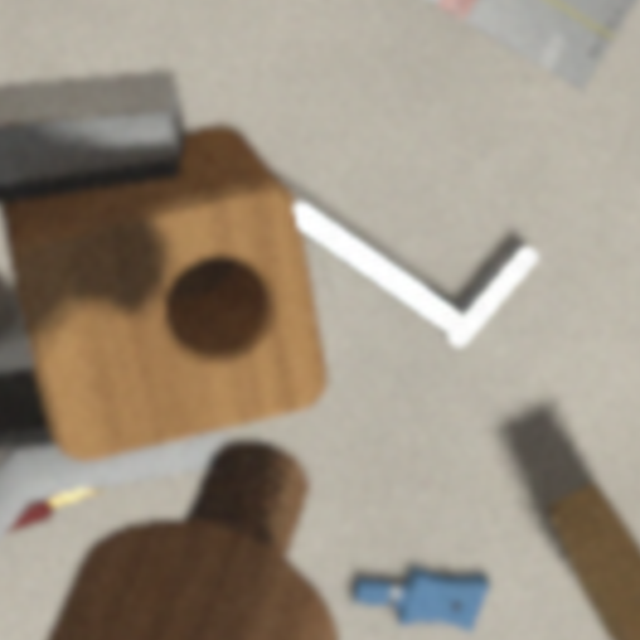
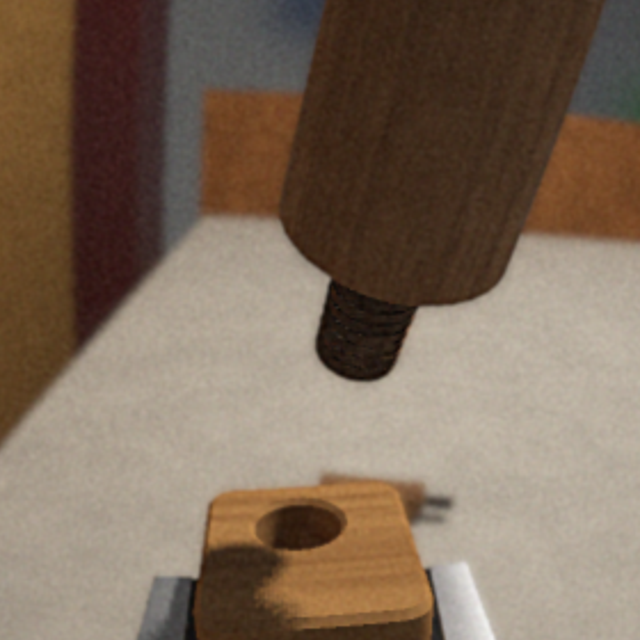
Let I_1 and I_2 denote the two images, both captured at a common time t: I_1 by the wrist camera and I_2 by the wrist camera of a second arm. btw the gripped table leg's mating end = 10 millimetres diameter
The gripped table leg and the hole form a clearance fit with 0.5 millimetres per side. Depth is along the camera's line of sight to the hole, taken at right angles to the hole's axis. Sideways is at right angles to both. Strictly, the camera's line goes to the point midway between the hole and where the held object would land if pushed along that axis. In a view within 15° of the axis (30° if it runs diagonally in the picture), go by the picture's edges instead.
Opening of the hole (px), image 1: (218, 308)
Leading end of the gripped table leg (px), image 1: (259, 476)
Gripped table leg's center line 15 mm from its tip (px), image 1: (215, 592)
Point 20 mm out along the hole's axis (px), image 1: (257, 384)
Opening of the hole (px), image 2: (297, 522)
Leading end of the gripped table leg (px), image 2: (355, 352)
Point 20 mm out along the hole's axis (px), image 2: (289, 376)
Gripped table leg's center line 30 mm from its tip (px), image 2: (428, 119)
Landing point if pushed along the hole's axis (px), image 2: (358, 525)
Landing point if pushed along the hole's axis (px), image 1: (214, 377)
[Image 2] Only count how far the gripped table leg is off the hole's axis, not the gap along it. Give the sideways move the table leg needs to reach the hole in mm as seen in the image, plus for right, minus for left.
-8 mm
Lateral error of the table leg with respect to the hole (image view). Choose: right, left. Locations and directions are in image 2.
Right
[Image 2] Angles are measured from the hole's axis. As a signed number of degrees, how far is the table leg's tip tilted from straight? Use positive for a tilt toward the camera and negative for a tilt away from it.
-27.6°
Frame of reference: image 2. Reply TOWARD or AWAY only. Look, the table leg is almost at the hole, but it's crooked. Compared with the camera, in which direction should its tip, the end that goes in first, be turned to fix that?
TOWARD
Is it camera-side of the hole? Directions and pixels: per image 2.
Yes.
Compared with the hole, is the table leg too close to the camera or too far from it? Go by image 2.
Too close
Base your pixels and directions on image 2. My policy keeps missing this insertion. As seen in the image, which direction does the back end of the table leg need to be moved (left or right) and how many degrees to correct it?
Left, 12.4 degrees
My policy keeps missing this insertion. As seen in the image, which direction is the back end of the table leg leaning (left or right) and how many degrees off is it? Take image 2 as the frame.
Right, 12.4 degrees
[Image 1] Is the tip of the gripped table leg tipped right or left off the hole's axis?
Right
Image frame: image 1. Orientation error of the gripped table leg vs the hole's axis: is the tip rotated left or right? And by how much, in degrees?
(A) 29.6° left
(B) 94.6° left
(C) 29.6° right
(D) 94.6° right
C
